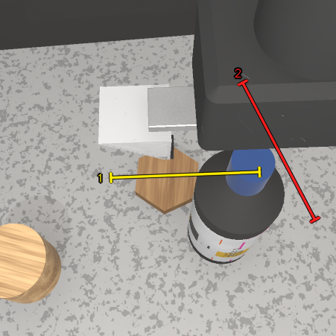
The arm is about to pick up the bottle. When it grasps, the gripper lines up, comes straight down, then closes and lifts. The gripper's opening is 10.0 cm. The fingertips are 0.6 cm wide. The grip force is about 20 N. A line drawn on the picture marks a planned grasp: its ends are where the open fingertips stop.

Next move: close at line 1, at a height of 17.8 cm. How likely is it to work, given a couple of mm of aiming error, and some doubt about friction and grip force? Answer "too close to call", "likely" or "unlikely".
unlikely
